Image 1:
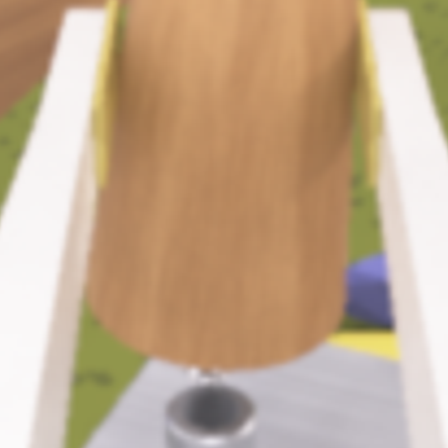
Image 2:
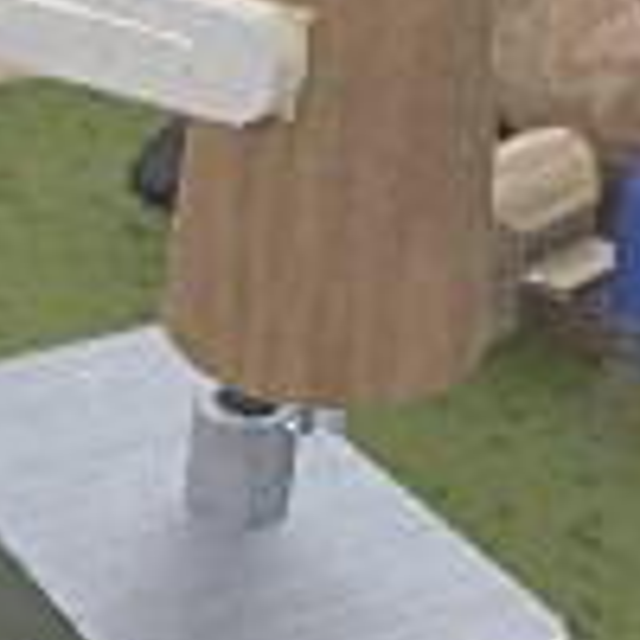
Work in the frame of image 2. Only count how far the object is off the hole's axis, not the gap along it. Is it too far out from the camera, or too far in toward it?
Too far in toward the camera, 2.9 mm.
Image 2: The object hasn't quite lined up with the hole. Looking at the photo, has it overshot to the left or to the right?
It has overshot to the right.
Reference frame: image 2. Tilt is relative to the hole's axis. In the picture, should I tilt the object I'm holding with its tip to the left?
Yes
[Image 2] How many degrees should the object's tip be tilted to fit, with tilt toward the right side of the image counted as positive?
-3°
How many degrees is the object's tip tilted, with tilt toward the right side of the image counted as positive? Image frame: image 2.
3°
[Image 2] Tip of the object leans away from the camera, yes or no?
Yes
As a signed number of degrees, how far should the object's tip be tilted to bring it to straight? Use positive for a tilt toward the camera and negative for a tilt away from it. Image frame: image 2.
+5°
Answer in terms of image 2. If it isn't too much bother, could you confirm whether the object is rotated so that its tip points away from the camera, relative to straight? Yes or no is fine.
Yes
